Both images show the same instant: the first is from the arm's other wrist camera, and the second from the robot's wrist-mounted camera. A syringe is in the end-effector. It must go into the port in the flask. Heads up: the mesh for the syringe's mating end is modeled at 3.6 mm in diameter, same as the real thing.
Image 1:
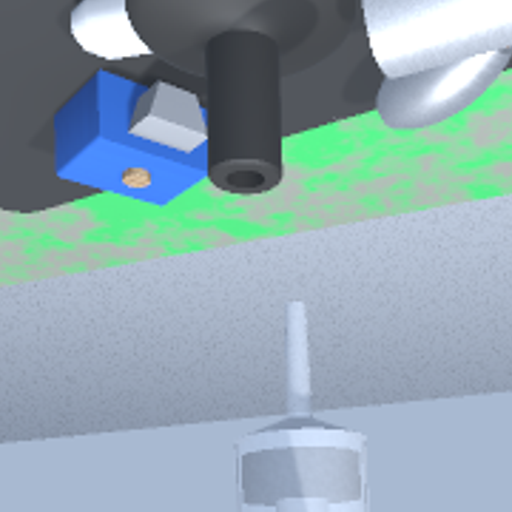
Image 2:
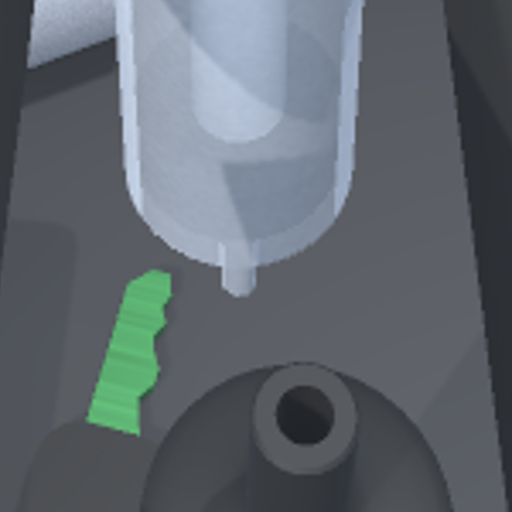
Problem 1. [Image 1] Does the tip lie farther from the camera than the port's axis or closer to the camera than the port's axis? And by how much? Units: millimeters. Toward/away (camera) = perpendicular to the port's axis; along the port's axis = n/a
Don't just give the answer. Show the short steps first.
Image 1: tip at (295, 305), port at (245, 179)
Image 2: tip at (238, 279), port at (305, 415)
Let g be the gap along the axis, d the offset away from image 1's camera, and s the offset to the right in image 1
s ≈ 6.3 mm
In image 1 it looks 15.4 mm out along the axis: 0.91 g + 0.41 d - 0.01 s = 15.4
In image 2 it looks 9.6 mm out along the axis: 0.43 g + 0.9 d - 0.05 s = 9.6
Solving: g = 15.3 mm, d = 3.7 mm
Answer: farther, 3.7 mm
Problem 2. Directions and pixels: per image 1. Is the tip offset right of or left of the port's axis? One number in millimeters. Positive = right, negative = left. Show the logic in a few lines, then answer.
Tip at (295, 305), port at (245, 179)
Gap along the axis ≈ 15.3 mm
Pushed straight in, it lands at (292, 191)
Its miss has a component of 46.9 px right
Scale that way ≈ 7.47 px/mm
Offset = 46.9 / 7.47 = 6.3 mm
Answer: 6.3
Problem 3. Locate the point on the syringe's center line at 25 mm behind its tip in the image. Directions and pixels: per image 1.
(301, 488)
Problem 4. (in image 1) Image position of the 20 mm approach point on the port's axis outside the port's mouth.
(248, 332)
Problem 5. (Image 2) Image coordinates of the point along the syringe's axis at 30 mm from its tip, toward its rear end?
(238, 73)
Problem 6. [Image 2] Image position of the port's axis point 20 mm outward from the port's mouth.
(313, 298)
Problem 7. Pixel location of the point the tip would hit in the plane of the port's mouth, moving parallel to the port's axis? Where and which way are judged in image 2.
(236, 368)
